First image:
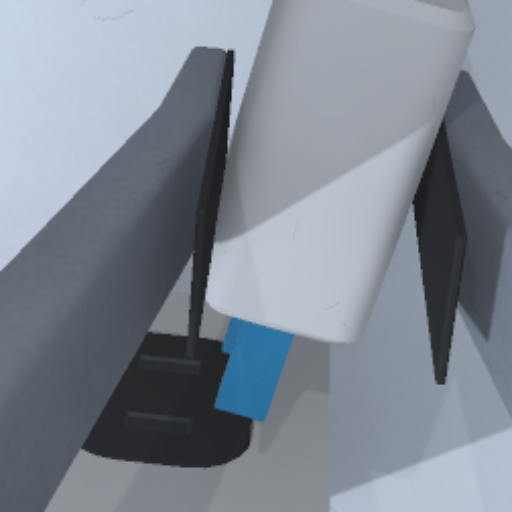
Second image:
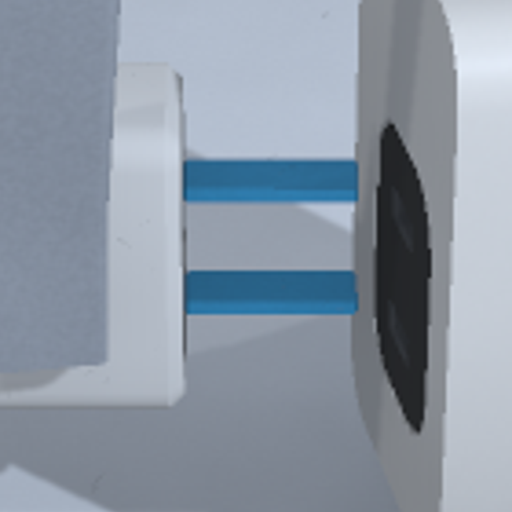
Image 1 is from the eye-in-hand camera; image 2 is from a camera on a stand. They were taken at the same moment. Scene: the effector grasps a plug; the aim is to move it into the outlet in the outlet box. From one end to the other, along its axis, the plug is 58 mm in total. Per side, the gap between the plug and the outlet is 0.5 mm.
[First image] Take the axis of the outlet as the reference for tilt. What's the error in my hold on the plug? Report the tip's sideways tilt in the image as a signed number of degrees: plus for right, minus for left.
-11°

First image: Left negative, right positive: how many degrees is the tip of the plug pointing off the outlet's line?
-11°

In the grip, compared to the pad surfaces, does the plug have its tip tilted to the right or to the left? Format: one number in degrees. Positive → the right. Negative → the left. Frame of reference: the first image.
-11

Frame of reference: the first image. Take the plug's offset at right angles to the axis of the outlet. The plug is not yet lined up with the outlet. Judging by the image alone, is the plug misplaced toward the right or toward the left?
Toward the right

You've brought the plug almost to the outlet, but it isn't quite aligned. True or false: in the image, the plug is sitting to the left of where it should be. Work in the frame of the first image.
False

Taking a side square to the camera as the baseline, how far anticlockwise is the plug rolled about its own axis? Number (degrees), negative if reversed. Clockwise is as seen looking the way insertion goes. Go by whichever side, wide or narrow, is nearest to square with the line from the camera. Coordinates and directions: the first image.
7
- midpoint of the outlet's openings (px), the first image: (163, 392)
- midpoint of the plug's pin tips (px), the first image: (241, 384)
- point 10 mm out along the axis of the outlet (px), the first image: (168, 324)
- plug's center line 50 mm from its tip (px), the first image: (362, 22)
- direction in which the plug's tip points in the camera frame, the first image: [-0.25, 0.90, 0.35]
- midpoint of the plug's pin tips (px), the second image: (358, 237)
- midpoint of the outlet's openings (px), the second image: (400, 278)
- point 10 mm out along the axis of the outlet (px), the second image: (300, 286)
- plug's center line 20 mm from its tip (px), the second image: (155, 236)
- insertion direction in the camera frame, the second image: [0.96, -0.10, 0.25]
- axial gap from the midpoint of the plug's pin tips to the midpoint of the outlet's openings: 2 mm
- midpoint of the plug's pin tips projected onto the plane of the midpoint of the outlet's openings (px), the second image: (378, 235)
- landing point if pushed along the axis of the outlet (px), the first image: (240, 398)

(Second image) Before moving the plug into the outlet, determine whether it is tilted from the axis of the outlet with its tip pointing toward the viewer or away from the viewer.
toward

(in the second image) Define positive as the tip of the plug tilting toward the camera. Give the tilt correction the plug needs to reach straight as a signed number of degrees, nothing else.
-10
